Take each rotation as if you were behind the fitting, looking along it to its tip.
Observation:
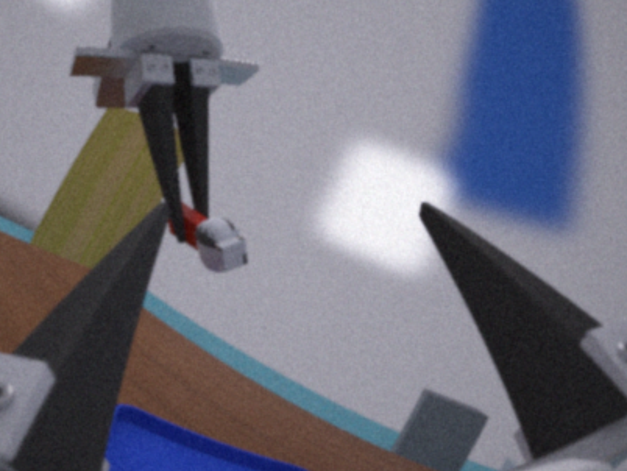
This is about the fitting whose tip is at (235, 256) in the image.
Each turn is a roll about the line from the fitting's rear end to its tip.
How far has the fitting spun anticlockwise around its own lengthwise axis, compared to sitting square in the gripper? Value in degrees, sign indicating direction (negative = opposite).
-10
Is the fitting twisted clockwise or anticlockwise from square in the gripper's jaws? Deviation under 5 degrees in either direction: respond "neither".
Clockwise
